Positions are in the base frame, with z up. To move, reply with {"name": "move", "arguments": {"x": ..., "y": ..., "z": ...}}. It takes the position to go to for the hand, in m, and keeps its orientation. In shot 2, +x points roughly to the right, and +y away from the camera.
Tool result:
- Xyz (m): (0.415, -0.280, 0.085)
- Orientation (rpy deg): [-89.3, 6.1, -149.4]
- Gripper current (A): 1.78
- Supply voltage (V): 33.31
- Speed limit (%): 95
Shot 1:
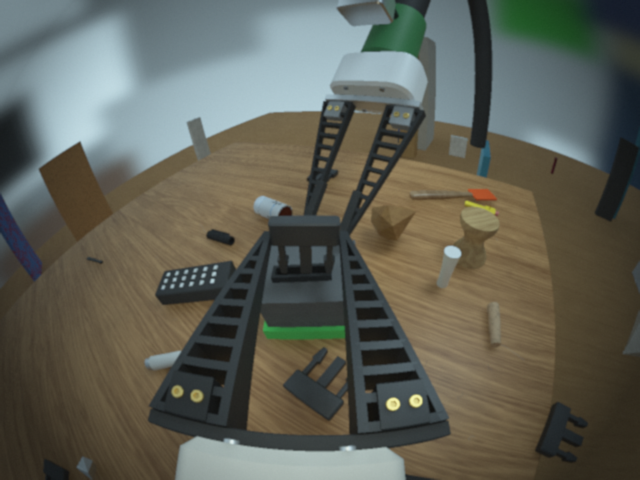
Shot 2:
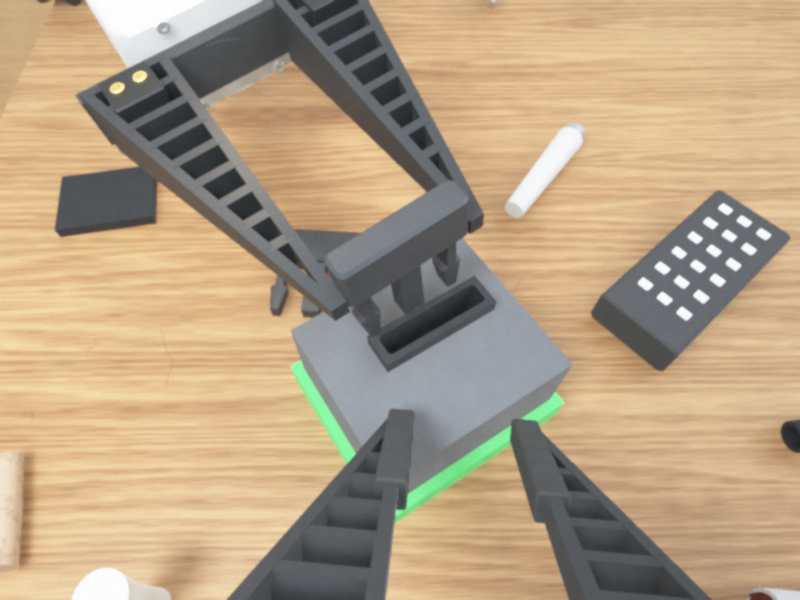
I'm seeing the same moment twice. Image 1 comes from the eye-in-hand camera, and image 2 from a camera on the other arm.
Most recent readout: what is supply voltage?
33.31 V
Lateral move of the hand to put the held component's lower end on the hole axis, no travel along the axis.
{"name": "move", "arguments": {"x": 0.423, "y": -0.283, "z": 0.085}}
